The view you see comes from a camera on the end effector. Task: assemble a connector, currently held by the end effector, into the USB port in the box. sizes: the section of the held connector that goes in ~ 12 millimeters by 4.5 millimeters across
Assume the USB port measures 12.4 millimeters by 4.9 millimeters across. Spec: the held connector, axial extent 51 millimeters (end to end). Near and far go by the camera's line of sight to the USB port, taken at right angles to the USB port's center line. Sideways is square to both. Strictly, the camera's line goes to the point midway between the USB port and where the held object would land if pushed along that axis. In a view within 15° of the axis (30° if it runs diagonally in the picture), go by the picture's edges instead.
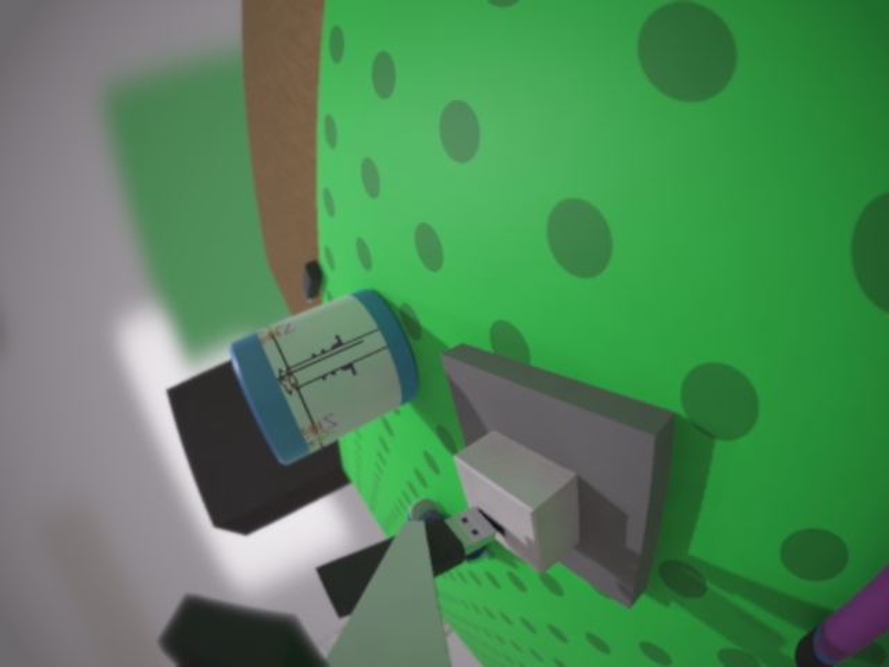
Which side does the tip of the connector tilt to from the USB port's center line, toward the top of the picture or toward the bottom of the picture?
down
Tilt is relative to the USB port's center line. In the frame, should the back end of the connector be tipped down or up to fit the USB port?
down
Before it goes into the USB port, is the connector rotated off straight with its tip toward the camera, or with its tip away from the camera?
It's rotated with its tip away from the camera.
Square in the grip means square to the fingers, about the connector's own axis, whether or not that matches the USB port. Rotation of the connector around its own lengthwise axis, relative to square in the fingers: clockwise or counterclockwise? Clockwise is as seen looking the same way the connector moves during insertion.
clockwise
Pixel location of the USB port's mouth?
[491, 522]
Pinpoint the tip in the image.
[484, 522]
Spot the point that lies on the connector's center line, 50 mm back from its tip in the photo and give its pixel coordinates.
[331, 591]
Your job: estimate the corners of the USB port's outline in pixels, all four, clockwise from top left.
[478, 507], [503, 528], [506, 537], [480, 517]
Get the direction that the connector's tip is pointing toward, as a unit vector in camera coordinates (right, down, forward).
[0.84, -0.22, 0.50]
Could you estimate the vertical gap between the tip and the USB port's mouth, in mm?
1.4 mm
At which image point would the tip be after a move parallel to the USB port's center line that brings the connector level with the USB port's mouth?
[488, 519]
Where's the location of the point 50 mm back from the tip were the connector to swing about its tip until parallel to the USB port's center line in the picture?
[343, 610]
